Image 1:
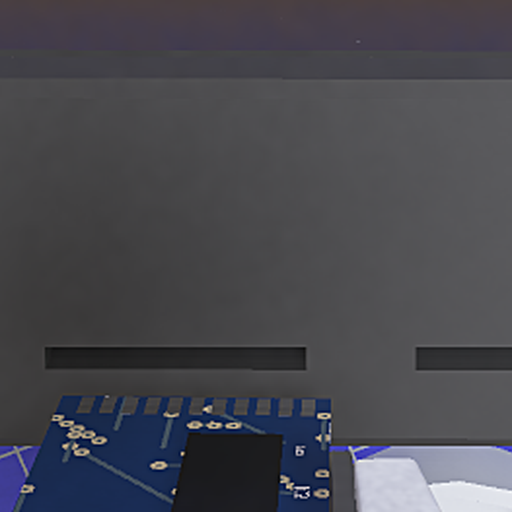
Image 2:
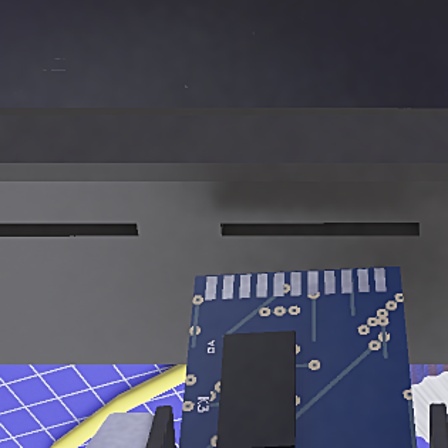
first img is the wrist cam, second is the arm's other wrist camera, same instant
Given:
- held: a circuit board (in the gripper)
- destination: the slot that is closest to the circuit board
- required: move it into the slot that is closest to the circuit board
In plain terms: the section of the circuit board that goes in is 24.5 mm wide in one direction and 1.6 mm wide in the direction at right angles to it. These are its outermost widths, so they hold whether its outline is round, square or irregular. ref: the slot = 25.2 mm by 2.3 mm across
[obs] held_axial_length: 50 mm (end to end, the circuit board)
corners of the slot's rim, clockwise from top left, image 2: (220, 222), (419, 222), (419, 236), (221, 236)

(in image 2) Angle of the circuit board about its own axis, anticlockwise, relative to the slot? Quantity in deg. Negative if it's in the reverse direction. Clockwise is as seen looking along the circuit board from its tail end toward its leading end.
+1
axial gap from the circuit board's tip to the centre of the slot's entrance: 8 mm
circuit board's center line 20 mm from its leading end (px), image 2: (298, 416)

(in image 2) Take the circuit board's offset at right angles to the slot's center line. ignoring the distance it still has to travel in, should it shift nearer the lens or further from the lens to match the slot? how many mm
further from the lens, 1 mm

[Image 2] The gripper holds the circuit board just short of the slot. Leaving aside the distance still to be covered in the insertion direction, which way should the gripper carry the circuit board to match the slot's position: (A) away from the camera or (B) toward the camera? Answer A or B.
A
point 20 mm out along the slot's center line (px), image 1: (163, 455)
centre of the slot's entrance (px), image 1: (175, 358)
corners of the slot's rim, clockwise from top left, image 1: (44, 346), (306, 347), (306, 370), (45, 369)
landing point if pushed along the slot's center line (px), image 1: (199, 366)
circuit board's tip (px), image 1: (196, 404)
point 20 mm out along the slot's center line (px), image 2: (313, 354)
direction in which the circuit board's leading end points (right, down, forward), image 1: [0.05, -0.11, 0.99]
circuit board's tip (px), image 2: (298, 274)
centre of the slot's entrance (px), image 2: (320, 229)
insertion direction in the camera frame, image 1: [0.00, -0.14, 0.99]
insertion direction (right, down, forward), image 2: [-0.01, -0.55, 0.83]
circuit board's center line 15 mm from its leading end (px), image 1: (179, 480)

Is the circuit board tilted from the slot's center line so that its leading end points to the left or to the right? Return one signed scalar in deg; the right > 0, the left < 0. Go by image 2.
-3

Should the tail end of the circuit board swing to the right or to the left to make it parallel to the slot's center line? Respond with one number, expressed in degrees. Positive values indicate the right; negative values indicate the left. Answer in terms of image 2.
-3
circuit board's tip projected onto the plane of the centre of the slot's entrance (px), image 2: (301, 225)

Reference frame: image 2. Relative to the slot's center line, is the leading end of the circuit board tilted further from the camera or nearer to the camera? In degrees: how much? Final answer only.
nearer, 1°

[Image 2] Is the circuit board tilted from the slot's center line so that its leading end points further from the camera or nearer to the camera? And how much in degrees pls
nearer, 1°
